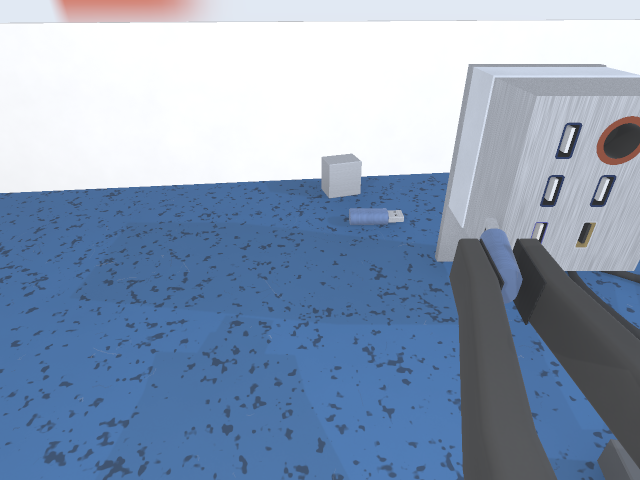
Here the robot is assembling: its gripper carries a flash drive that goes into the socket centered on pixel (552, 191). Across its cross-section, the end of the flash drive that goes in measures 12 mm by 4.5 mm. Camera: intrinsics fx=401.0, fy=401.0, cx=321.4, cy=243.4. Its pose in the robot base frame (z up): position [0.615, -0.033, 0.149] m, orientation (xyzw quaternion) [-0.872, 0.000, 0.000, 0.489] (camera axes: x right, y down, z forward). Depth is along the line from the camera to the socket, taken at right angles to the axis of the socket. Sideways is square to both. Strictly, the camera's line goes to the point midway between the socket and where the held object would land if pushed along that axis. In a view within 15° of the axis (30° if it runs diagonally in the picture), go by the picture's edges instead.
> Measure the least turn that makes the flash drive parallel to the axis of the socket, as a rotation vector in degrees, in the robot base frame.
[0, 0, 12]

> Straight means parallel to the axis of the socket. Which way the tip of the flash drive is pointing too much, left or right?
It points too much to the right.

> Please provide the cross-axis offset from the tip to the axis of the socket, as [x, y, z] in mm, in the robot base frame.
[23.0, 0.0, 17.8]

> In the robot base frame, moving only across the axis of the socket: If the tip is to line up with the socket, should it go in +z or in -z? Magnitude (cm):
+z, 1.78 cm

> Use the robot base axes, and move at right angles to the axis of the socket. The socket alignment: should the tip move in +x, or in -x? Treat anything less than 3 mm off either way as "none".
+x

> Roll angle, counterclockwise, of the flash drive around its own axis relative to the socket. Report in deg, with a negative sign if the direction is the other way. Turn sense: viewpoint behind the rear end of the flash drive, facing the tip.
-2.3

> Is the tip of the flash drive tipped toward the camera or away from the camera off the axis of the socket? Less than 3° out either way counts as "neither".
away

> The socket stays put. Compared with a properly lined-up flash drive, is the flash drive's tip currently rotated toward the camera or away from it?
The tip is rotated 8.8° away from the camera.

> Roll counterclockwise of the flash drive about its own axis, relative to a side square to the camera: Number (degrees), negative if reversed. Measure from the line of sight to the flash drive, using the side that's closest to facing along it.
-27.0
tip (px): (487, 229)
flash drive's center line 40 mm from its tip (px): (503, 285)
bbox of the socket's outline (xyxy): [541, 177, 562, 205]
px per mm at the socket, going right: 2.7
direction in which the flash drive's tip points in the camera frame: [0.20, -0.51, 0.84]
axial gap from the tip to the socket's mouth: 0.06 cm
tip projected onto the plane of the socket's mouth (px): (486, 229)
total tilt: 11.8°
